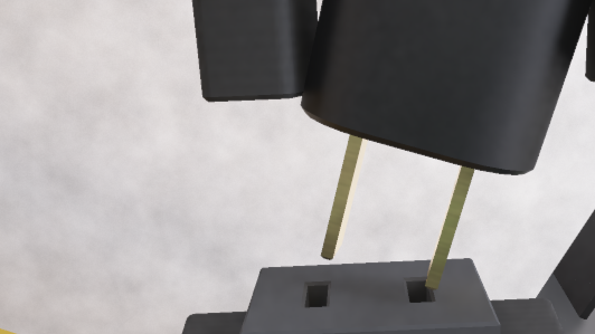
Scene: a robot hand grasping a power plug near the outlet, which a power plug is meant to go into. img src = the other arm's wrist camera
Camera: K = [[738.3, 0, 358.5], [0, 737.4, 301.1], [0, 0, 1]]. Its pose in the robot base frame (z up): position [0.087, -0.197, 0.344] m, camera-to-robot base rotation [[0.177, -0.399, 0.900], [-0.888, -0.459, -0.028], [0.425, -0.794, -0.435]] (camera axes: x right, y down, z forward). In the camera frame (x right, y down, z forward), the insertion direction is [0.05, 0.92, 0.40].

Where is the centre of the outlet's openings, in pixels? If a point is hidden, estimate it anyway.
(367, 291)
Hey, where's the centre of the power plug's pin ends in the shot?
(381, 266)
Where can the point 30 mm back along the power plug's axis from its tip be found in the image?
(453, 7)
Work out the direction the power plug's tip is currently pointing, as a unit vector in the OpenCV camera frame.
[-0.24, 0.89, 0.38]
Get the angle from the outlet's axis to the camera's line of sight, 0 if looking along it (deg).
67°
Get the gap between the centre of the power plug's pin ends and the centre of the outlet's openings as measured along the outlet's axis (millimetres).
3.7 mm
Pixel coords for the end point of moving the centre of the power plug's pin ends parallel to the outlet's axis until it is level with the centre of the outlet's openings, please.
(382, 294)
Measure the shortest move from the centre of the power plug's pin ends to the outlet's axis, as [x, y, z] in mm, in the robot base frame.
[0.9, 1.8, -0.9]
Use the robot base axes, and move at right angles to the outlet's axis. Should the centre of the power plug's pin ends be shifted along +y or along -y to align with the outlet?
+y
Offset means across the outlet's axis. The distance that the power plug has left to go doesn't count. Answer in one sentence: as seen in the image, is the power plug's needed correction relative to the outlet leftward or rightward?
Its needed correction is leftward.
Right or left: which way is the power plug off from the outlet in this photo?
It's off to the right.
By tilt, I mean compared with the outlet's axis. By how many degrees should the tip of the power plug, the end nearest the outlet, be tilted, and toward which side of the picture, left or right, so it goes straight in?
17° to the right
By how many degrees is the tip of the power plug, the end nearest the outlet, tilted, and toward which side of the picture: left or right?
17° to the left
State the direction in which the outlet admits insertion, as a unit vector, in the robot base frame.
[0.00, -0.47, -0.88]
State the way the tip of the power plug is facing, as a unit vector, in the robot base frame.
[-0.05, -0.21, -0.98]
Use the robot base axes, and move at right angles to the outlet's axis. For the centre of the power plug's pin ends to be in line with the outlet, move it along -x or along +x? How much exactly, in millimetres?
+x, 0.9 mm
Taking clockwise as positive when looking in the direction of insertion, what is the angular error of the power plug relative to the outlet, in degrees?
9°
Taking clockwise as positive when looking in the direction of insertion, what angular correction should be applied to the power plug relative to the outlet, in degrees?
-9°
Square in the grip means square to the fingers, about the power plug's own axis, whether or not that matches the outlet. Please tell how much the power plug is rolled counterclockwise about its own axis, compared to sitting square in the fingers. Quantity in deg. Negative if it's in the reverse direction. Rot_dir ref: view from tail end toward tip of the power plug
0
